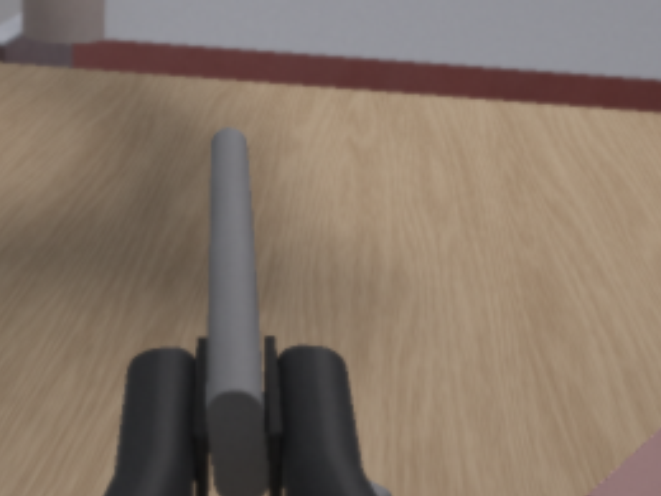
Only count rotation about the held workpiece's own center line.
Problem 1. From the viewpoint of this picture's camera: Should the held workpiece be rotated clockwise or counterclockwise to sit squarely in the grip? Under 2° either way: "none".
Clockwise
